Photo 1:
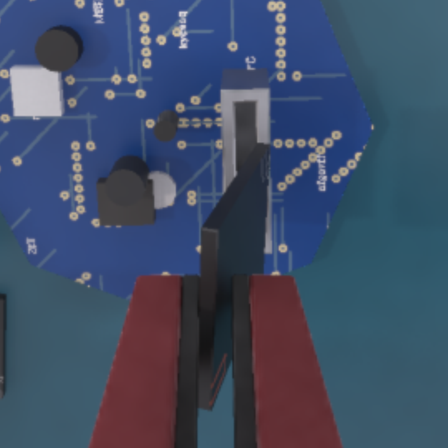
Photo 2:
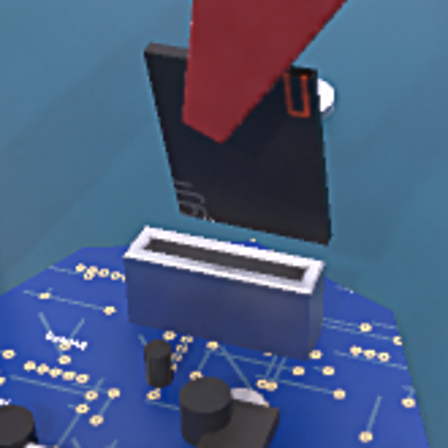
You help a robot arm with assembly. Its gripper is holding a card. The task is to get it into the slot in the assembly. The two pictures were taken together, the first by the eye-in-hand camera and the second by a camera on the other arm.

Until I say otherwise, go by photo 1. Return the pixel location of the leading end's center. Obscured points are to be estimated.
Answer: [260, 212]

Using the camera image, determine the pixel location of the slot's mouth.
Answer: [246, 174]

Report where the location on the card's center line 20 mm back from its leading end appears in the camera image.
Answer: [230, 273]

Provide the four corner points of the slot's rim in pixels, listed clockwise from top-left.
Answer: [234, 103], [256, 102], [258, 243], [237, 243]

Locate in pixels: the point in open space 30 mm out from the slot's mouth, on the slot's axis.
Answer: [247, 270]

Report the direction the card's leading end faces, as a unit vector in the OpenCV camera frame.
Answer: [0.27, -0.19, 0.95]

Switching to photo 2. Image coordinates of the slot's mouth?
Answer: [224, 257]

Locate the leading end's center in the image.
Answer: [255, 225]

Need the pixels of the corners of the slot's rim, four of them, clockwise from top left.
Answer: [151, 235], [307, 266], [300, 280], [142, 248]

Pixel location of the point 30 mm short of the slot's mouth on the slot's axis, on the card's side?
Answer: [220, 83]

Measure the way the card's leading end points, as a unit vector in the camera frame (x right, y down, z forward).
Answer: [0.08, 0.70, 0.71]

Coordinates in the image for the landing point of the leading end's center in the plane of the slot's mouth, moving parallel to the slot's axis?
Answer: [255, 254]

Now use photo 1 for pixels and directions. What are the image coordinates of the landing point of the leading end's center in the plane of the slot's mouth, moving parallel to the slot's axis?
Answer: [260, 198]

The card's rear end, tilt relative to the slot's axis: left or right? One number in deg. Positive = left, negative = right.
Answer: +12.9

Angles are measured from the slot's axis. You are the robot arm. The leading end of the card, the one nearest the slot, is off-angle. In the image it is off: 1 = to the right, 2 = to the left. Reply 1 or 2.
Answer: 1

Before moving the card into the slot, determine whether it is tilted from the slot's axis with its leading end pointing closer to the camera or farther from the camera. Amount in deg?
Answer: 2.5° farther

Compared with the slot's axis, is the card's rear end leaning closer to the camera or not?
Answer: Yes

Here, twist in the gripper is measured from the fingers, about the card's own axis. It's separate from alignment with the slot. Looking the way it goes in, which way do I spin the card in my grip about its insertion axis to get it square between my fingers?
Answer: Counterclockwise

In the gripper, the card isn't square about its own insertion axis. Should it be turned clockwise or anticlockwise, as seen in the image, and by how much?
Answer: anticlockwise, 2.1°

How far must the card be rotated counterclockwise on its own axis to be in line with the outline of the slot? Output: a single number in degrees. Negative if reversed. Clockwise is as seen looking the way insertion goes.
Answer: +3.5

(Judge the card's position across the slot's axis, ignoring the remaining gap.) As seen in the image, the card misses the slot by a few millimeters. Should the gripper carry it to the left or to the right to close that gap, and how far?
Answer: To the left, 2.2 mm

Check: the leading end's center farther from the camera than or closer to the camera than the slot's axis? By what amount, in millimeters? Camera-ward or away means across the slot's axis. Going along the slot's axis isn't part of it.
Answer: 4.3 mm farther

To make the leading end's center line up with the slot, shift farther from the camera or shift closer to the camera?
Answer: Closer

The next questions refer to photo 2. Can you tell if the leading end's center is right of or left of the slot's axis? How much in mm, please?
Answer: 4.8 mm right

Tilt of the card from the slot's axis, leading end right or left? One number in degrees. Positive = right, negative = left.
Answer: +6.5
